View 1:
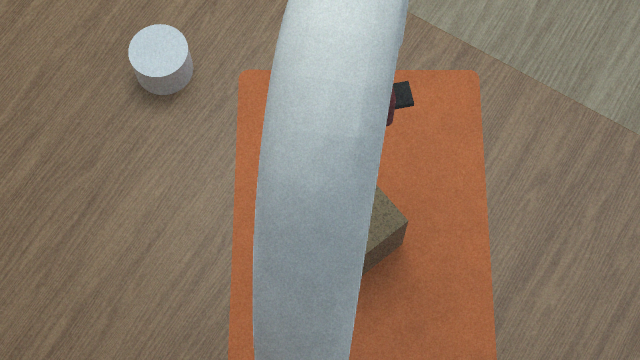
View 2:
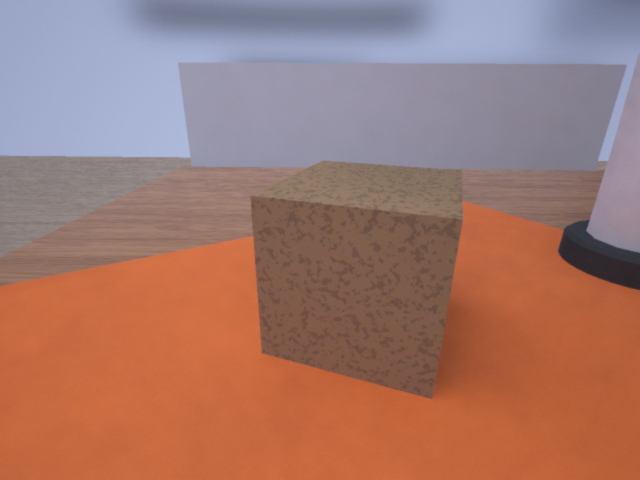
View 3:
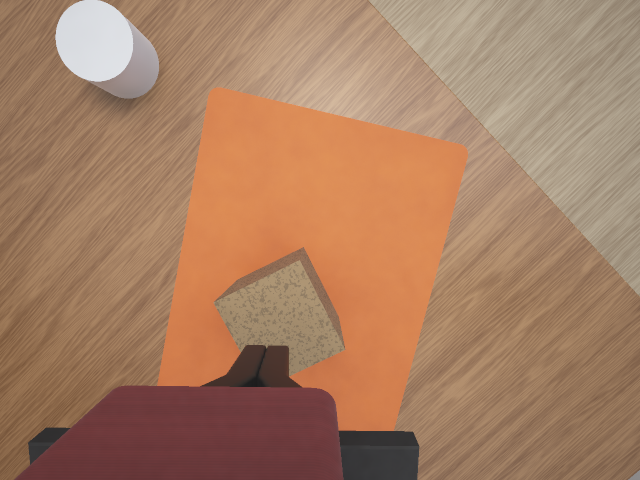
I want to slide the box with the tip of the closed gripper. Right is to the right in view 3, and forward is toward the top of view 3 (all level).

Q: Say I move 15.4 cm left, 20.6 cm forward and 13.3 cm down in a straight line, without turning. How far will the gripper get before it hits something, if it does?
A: All the way
